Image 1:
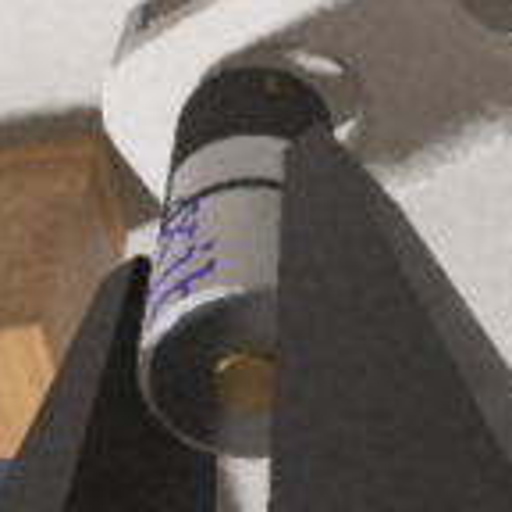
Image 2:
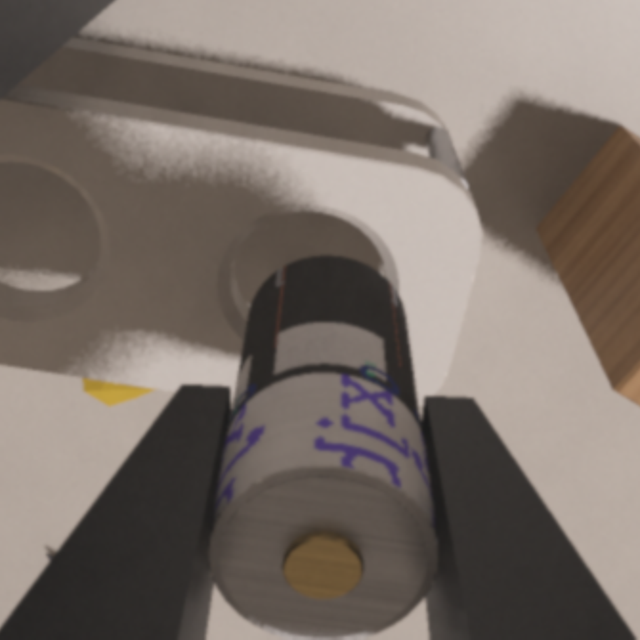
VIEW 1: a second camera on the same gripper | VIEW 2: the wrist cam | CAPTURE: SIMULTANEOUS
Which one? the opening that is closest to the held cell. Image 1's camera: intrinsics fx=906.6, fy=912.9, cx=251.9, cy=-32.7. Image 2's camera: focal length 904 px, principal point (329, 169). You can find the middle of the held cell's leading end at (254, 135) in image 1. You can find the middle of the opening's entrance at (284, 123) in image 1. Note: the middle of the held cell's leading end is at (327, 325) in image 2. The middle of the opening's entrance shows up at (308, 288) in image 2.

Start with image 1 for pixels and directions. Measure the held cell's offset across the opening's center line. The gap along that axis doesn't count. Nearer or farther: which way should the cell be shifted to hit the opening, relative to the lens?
Farther

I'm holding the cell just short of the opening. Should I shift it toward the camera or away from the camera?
I should shift it away from the camera.

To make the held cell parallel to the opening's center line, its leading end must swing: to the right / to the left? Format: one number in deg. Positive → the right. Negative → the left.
0.0

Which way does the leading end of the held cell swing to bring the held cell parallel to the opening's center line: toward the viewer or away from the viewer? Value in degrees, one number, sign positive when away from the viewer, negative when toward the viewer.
0.0
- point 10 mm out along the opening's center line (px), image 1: (286, 157)
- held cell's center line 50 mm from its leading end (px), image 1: (252, 377)
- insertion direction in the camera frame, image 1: [0.01, -0.37, 0.93]
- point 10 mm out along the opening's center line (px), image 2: (306, 319)
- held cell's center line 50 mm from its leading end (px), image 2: (323, 561)
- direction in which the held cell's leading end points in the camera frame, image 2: [0.01, -0.37, 0.93]
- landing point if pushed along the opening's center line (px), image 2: (327, 309)
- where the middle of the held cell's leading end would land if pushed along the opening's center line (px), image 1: (254, 119)
